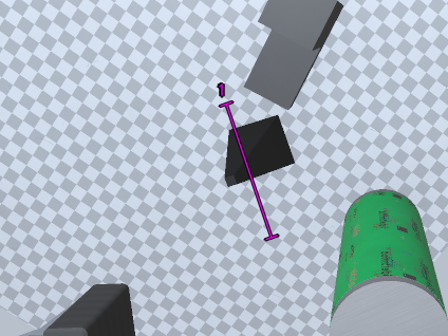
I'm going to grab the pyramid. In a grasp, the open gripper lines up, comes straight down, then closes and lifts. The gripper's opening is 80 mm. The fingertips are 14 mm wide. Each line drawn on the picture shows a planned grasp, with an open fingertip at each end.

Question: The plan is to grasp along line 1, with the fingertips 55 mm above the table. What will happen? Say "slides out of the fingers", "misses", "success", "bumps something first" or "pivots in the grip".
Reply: success
